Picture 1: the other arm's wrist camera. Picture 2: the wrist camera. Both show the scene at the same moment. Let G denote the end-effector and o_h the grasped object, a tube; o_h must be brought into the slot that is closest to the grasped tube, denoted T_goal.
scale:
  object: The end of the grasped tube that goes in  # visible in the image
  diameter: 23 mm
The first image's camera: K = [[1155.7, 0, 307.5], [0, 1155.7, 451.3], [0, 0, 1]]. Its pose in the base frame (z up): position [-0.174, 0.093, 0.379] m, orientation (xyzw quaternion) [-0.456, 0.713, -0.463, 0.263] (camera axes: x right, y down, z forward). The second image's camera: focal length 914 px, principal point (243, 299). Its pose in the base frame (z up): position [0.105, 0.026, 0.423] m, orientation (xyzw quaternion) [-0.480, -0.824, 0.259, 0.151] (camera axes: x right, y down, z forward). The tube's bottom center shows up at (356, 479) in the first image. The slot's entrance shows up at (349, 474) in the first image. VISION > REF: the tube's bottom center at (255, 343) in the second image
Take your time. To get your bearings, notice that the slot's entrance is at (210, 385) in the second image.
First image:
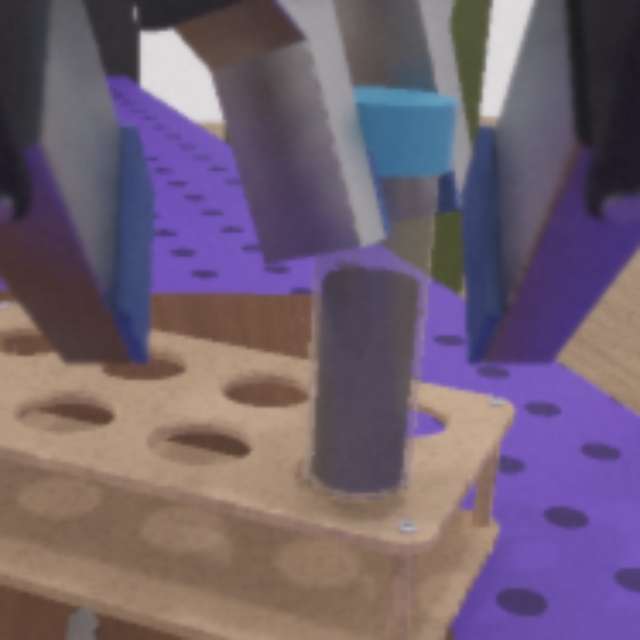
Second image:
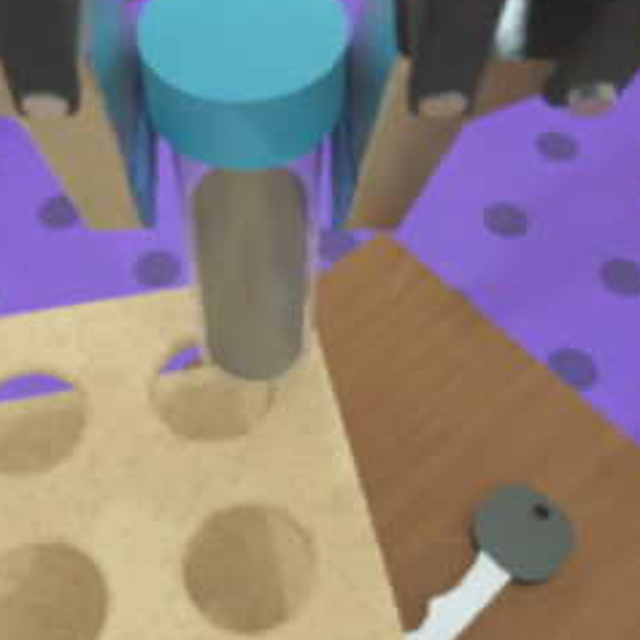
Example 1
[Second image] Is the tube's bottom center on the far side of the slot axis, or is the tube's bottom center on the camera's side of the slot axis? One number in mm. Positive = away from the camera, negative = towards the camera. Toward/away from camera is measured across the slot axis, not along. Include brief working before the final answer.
The second image: bottom at (255, 343), slot at (210, 385)
The first image: bottom at (356, 479), slot at (349, 474)
Let g be the gap along the axis, d the offset away from the second image's camera, and s the offset to the right in the second image
s ≈ 9.2 mm
In the second image it looks 7.9 mm out along the axis: 0.49 g + 0.87 d - 0.04 s = 7.9
In the first image it looks -0.9 mm out along the axis: 0.89 g - 0.22 d - 0.39 s = -0.9
Solving: g = 4.7 mm, d = 6.8 mm
Answer: +6.8

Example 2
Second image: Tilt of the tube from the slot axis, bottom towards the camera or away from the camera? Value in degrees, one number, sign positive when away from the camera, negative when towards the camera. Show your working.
If it were straight, the tube would be seen about 32° from end-on
It's seen about 31° from end-on
Its rear end leans 32 - 31 = 1° towards the camera, so its bottom points away from the camera
Answer: +1

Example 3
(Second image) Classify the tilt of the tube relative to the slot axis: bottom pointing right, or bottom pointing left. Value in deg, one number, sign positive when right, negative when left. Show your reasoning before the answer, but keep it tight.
Bottom at (255, 343)
50 mm back along its center line: (248, 178)
If it were straight, that would be at (258, 174)
The difference has a component of 10.1 px left
At about 6.34 px/mm, that's 10.1 / 6.34 = 1.6 mm
Its rear end leans asin(1.6 / 50) = 2° that way, so its bottom points right
Answer: +2

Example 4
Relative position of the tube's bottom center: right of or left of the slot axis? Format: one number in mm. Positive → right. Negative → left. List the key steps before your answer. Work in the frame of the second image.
Bottom at (255, 343), slot at (210, 385)
Gap along the axis ≈ 4.7 mm
Pushed straight in, it lands at (254, 355)
Its miss has a component of 44.7 px right
Scale that way ≈ 4.89 px/mm
Offset = 44.7 / 4.89 = 9.1 mm
Answer: +9.1
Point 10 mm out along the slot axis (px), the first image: (352, 434)
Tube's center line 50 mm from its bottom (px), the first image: (373, 251)
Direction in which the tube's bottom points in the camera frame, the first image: [-0.05, 0.92, 0.40]
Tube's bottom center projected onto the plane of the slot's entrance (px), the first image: (355, 498)

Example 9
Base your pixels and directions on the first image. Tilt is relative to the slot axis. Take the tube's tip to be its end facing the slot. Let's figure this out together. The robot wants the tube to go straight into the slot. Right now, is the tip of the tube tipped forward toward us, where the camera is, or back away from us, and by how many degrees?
Forward toward us, 2 degrees.

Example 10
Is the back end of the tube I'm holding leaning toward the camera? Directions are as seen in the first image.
No.
